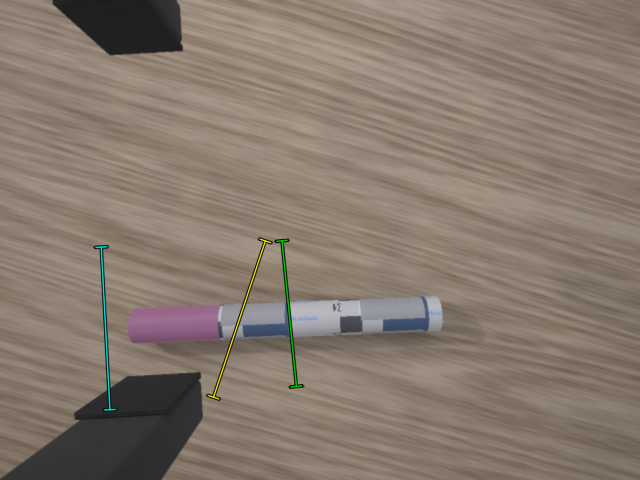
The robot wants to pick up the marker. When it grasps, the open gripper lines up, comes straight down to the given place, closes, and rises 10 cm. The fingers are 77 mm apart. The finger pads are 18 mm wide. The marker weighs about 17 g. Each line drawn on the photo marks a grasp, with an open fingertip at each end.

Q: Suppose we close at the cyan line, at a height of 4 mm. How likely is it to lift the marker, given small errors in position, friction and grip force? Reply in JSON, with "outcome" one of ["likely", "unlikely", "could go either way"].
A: {"outcome": "unlikely"}

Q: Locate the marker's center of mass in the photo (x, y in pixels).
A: [285, 319]
